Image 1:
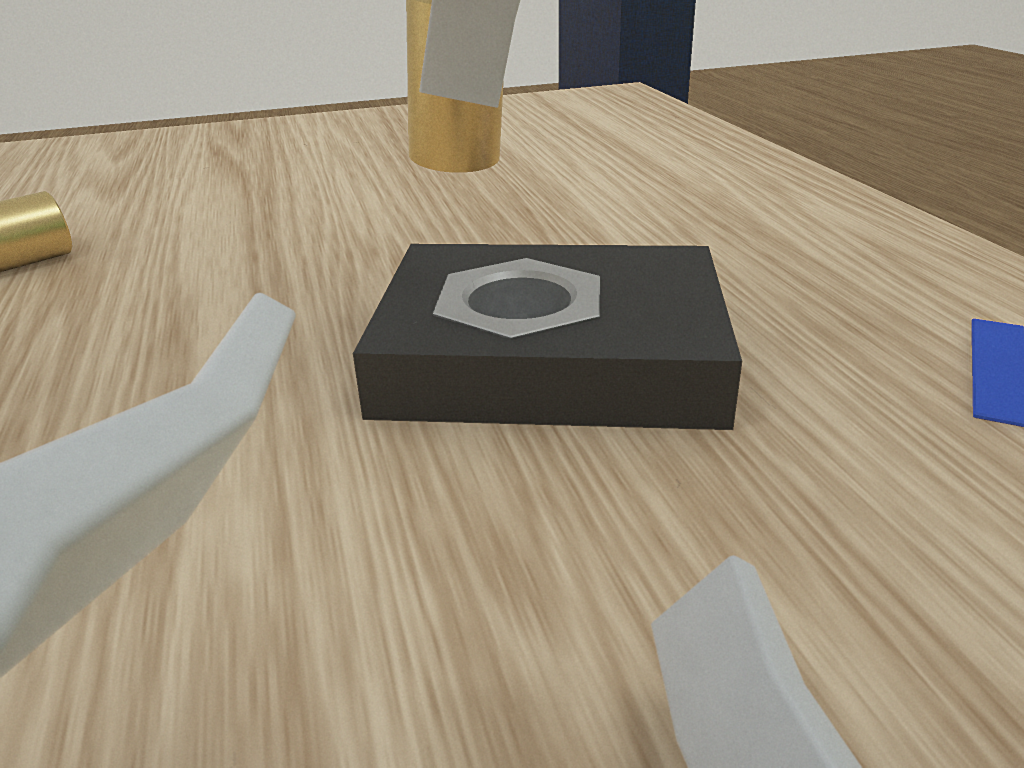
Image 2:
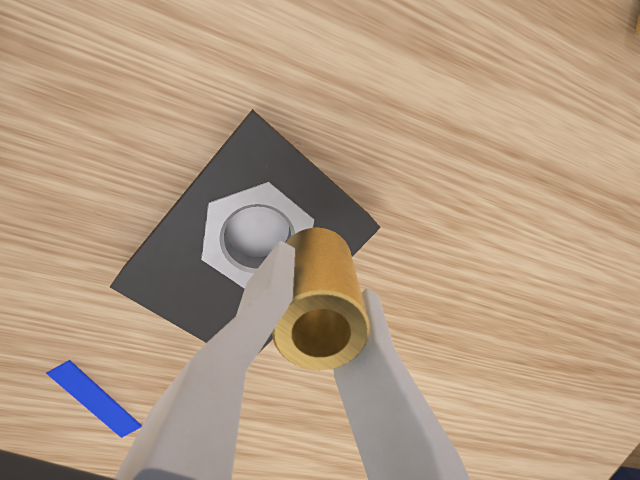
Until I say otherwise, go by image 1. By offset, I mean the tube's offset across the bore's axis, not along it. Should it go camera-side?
Yes.
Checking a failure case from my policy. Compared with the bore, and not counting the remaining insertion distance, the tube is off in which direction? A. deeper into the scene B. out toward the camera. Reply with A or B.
A
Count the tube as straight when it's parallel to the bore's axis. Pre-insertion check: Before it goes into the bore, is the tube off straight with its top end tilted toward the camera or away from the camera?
Its top end is tilted 5° toward the camera.
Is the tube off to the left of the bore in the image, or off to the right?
It's off to the left.
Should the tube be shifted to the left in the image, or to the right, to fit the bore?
It should be shifted to the right.
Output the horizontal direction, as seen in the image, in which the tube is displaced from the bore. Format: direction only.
left
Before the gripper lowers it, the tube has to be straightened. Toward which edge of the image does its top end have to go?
Left
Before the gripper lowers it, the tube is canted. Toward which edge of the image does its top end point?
Right
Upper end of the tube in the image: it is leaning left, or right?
right
